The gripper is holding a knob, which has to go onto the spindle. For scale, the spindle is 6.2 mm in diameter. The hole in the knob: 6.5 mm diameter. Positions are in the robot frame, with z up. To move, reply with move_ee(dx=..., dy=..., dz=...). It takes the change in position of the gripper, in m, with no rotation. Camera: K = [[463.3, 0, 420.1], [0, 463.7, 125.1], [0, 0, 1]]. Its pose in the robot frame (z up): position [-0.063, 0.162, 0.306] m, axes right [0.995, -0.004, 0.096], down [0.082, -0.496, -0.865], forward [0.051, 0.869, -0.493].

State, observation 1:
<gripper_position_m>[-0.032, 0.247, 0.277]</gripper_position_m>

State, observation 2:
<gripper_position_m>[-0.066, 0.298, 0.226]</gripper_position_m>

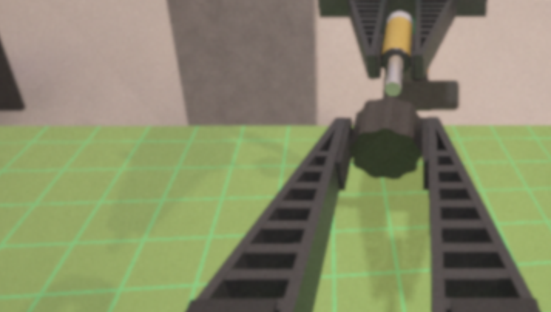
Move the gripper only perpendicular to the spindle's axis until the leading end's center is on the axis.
move_ee(dx=0.000, dy=0.000, dz=0.000)
